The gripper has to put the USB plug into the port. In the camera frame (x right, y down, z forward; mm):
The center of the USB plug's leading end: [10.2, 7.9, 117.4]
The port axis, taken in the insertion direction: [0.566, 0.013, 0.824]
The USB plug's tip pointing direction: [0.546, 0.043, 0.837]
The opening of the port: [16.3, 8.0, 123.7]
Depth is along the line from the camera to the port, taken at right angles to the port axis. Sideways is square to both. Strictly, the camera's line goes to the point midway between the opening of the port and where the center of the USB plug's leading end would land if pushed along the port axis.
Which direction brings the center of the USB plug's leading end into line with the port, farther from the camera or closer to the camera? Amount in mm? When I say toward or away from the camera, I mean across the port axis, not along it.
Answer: closer, 1 mm
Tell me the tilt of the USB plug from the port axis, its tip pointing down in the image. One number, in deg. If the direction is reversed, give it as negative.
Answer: 1.5
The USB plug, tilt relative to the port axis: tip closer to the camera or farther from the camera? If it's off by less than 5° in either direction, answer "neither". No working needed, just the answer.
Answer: neither
